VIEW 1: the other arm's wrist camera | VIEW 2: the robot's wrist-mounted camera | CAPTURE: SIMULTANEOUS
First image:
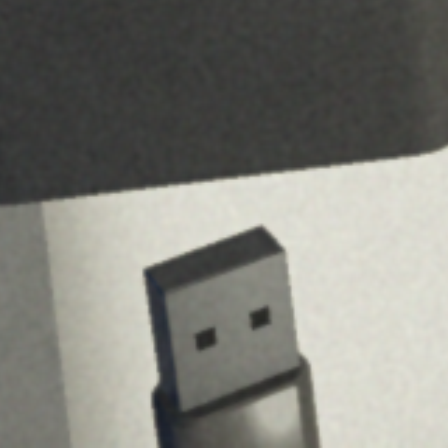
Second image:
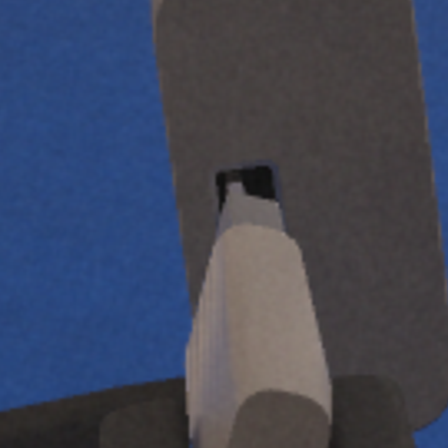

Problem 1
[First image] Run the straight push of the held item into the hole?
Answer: No. Turn the held item 21.7 degrees counterclockwise, as seen from its rear end. Move the held item 1.2 mm left and 1.8 mm farther from the camera. Then push it straight in.
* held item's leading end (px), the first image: (213, 257)
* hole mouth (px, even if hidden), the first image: (184, 144)
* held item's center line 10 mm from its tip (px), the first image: (227, 357)
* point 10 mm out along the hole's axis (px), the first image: (198, 246)
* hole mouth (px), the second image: (252, 236)
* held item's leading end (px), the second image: (236, 261)
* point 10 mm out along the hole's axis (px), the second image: (258, 272)
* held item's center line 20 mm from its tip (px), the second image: (248, 345)
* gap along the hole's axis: 10.1 mm
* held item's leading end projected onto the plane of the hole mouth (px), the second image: (230, 225)
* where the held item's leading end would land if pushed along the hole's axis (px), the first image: (199, 154)
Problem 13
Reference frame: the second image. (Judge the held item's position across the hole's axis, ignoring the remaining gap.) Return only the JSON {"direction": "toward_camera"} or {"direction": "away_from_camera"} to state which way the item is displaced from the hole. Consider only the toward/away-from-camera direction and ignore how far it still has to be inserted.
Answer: {"direction": "toward_camera"}
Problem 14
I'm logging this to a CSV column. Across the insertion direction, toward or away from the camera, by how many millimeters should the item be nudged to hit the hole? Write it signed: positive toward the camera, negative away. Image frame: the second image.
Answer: -1.2
